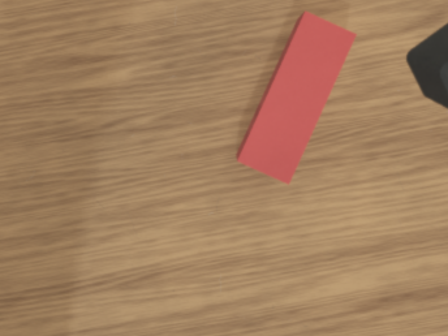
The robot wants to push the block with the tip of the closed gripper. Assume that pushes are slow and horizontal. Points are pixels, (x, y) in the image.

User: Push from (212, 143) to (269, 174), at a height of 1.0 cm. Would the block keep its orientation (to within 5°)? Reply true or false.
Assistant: false
